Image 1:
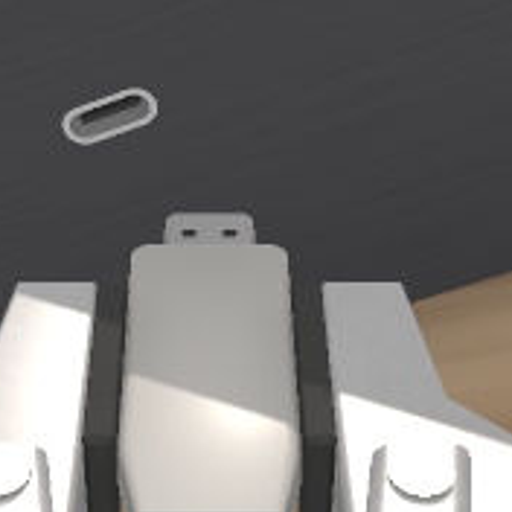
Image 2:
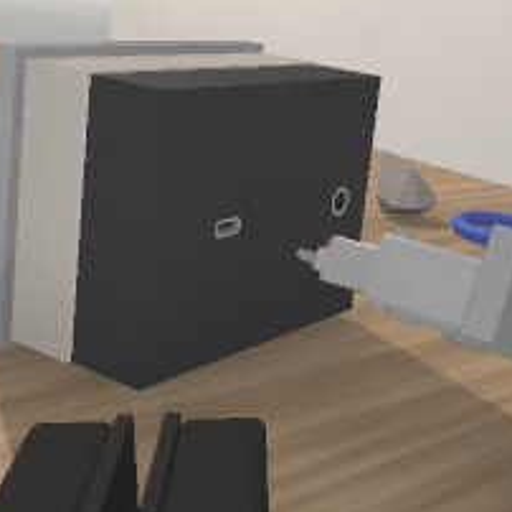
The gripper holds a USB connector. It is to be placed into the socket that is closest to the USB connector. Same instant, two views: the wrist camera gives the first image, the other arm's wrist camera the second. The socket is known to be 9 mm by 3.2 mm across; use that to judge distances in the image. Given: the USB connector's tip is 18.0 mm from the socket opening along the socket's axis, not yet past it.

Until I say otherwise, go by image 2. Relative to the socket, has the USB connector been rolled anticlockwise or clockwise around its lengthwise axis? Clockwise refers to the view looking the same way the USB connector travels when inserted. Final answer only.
clockwise
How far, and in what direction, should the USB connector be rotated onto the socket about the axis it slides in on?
23 degrees counterclockwise
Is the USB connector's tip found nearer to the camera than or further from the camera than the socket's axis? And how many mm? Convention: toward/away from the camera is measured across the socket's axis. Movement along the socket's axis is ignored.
10.4 mm further
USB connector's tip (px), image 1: (209, 222)
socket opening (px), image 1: (109, 116)
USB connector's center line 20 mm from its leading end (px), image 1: (209, 367)
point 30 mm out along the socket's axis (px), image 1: (90, 301)
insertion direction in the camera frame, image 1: [0.00, -0.57, 0.82]
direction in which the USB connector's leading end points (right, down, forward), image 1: [0.00, -0.57, 0.82]
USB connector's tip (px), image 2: (304, 255)
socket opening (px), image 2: (227, 227)
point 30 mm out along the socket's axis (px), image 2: (325, 256)
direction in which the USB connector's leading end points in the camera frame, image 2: [-0.81, -0.22, 0.54]
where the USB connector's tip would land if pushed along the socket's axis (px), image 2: (248, 238)
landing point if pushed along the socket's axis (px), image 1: (209, 119)
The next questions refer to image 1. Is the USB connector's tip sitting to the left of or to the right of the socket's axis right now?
right
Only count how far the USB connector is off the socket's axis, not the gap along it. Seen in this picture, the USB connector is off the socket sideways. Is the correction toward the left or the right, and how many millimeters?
Toward the left, 10.4 mm
